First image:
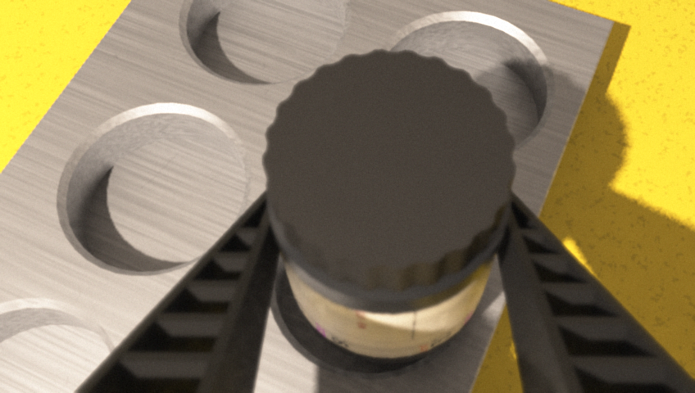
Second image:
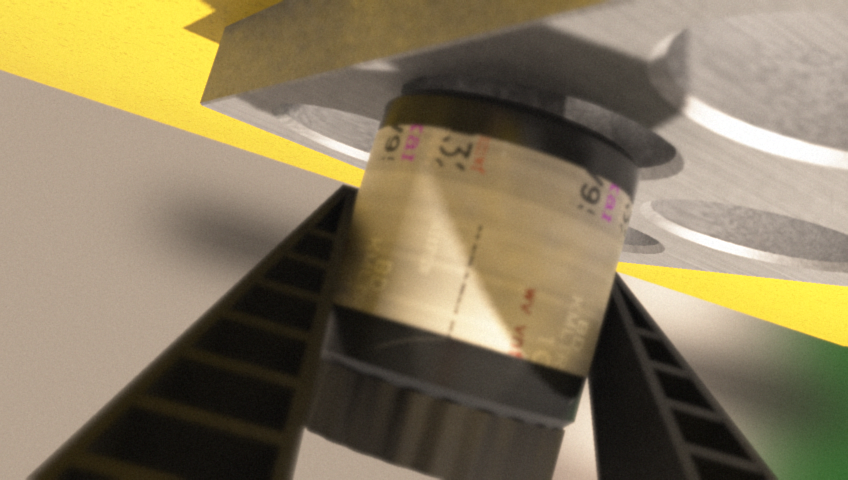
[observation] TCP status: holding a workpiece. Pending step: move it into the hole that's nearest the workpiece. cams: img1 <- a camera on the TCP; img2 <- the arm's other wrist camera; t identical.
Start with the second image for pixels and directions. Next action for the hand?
Shift the workpiece 5 mm right. Then guide it straight in.
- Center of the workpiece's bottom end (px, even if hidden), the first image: (387,270)
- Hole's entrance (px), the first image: (370,274)
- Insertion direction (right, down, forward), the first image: [0.03, 0.45, 0.89]
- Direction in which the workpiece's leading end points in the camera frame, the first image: [0.03, 0.45, 0.89]
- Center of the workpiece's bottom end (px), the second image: (513,136)
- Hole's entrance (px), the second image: (539,132)
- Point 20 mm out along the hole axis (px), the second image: (511,231)
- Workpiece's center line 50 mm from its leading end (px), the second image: (440,388)
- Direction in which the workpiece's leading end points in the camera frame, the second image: [0.28, -0.95, 0.11]
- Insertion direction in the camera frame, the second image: [0.28, -0.95, 0.11]
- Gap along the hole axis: 2 mm
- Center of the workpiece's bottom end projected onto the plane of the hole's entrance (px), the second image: (516,126)
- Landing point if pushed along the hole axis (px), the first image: (387,273)
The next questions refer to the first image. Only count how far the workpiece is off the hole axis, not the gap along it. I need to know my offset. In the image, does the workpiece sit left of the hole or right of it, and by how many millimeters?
Right of it, 5 mm
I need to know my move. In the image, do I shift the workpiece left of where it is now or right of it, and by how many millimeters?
Left of it, 5 mm
